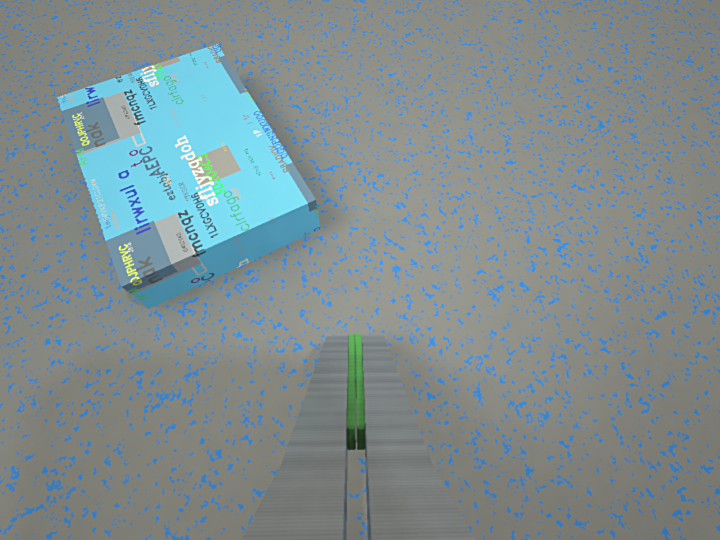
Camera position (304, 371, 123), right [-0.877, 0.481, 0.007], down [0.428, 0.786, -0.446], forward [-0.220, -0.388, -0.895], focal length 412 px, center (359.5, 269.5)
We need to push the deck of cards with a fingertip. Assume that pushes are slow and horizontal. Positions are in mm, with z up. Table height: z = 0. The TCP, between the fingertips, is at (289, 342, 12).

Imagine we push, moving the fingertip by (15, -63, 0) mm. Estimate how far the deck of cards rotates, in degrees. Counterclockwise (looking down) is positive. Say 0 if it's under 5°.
0
